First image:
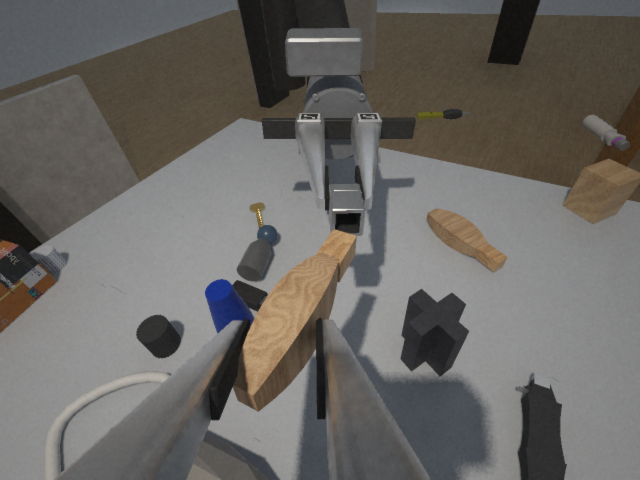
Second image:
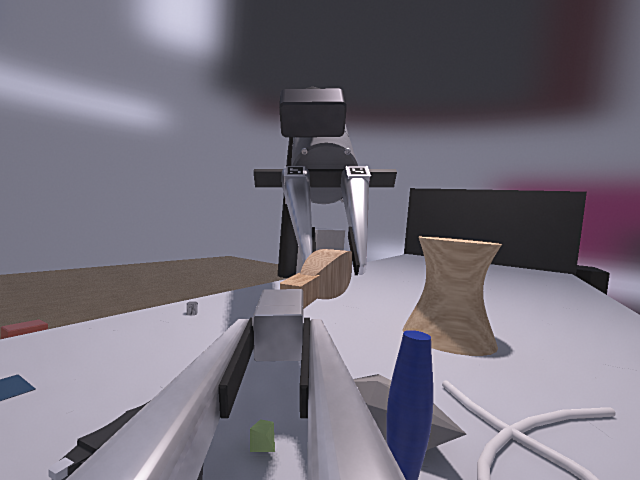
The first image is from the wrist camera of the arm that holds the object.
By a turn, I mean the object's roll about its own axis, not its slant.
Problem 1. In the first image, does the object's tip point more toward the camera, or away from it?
away
